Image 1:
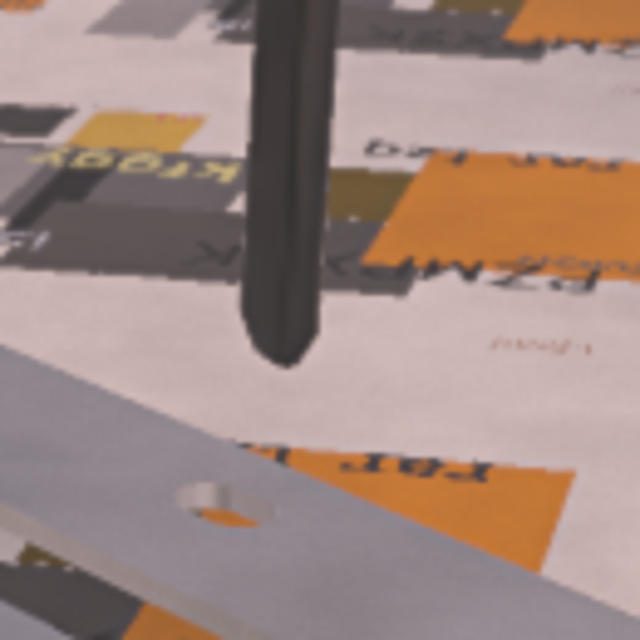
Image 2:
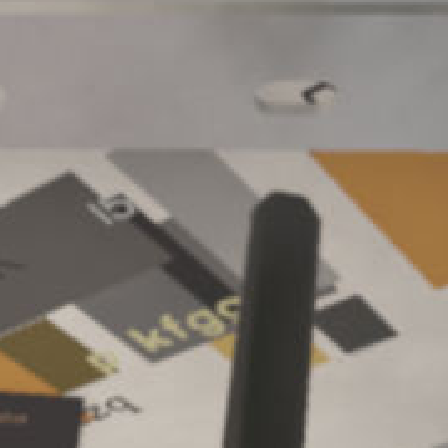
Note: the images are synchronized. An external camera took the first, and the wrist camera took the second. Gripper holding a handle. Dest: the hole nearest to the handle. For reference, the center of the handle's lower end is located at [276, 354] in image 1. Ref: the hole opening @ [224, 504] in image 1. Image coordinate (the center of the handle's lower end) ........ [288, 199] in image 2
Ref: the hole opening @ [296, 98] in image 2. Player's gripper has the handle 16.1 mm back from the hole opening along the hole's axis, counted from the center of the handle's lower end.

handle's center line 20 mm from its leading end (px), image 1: [286, 181]
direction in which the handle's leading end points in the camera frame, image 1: [-0.07, 0.89, 0.45]
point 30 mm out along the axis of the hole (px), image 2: [307, 245]
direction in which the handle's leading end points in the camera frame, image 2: [0.14, -0.74, 0.66]
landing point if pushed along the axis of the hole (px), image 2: [283, 124]
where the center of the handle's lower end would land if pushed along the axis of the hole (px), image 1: [277, 494]

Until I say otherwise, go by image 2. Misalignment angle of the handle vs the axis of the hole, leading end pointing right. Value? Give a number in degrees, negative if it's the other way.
+7

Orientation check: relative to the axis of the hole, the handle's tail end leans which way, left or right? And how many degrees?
7° left

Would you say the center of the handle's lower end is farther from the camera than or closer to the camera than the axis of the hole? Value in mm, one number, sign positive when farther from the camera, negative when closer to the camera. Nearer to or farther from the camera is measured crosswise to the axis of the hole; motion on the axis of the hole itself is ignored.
+5.7

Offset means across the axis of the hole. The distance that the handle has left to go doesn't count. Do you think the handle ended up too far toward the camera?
No

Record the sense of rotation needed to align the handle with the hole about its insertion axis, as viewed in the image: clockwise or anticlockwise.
anticlockwise

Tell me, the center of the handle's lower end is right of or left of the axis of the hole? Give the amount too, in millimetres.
2.4 mm left

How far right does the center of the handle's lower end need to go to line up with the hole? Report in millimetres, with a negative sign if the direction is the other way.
+2.4

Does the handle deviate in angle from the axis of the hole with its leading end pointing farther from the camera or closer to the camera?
farther

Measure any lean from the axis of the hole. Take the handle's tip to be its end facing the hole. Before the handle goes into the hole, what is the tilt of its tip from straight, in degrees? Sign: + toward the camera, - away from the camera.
-3°

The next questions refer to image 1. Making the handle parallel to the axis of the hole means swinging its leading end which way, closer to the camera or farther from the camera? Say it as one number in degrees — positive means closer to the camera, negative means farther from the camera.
+7
